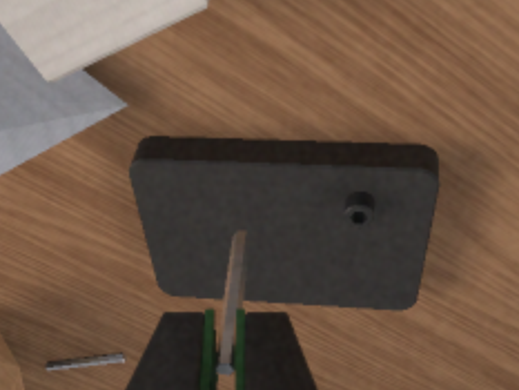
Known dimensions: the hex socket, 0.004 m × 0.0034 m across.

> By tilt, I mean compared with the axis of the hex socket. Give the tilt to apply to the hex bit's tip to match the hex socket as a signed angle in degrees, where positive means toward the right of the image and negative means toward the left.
+4°

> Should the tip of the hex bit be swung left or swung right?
It should be swung right.

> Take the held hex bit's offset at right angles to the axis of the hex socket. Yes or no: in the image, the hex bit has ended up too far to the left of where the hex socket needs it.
Yes

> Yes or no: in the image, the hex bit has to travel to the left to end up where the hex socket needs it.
No

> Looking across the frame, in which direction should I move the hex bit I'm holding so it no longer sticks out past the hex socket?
To the right.

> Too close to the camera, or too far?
Too close.

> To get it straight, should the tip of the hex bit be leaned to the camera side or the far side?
Lean it 5° to the camera side.

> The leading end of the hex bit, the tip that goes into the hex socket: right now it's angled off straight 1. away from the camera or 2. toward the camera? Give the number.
1
